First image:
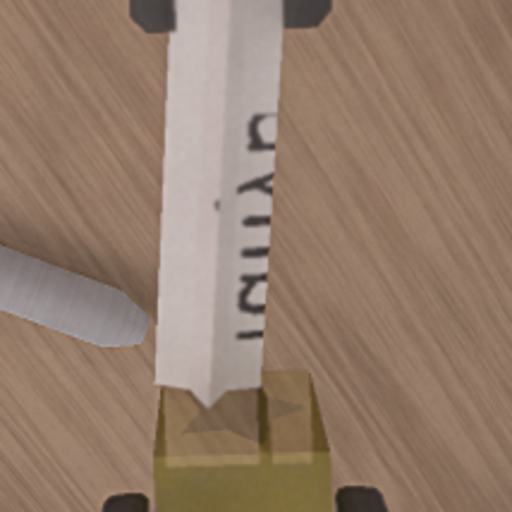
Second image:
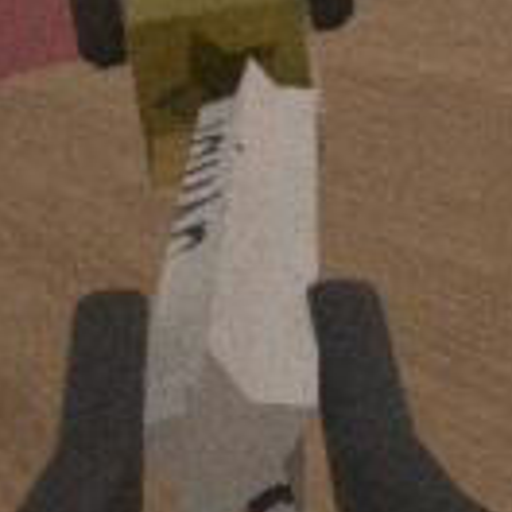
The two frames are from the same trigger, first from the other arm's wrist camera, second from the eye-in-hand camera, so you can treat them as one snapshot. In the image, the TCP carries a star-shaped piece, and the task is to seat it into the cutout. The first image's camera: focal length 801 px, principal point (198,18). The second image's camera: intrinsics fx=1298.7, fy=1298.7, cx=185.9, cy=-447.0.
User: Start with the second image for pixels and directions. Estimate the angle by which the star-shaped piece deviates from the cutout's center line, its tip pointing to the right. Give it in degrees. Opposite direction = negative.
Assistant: 5
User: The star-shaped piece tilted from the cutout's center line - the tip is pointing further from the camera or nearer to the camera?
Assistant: further
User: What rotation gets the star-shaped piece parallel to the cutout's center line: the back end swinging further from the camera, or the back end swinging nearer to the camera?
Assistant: further
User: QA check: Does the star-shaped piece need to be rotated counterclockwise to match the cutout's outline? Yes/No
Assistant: Yes
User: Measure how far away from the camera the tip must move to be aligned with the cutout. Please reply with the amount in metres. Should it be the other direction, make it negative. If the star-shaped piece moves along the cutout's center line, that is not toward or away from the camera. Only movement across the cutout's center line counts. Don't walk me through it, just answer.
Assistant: -0.0016
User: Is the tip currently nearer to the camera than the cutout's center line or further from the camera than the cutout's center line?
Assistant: further
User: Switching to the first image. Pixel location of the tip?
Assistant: (207,375)
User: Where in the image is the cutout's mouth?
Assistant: (238,409)
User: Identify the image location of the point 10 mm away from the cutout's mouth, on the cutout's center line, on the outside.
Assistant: (235,332)
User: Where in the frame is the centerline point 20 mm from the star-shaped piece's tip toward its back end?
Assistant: (214,229)
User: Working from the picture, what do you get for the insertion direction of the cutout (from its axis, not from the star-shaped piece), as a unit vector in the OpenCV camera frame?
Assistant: [0.04, 1.00, 0.05]
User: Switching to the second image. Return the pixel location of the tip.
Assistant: (262,118)
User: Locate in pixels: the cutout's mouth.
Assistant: (224,94)
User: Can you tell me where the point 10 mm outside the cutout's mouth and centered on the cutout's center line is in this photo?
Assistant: (228,133)
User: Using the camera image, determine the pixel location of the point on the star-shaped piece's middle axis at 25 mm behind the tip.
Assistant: (251,215)
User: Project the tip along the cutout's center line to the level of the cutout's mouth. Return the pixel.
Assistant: (260,103)
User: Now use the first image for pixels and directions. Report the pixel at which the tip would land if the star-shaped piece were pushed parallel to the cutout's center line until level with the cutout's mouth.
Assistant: (208,402)
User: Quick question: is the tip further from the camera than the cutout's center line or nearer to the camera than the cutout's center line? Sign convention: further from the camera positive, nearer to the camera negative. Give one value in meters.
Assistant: 0.0019
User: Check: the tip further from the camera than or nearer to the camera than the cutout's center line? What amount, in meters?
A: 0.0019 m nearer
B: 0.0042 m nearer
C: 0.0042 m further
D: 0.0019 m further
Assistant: D
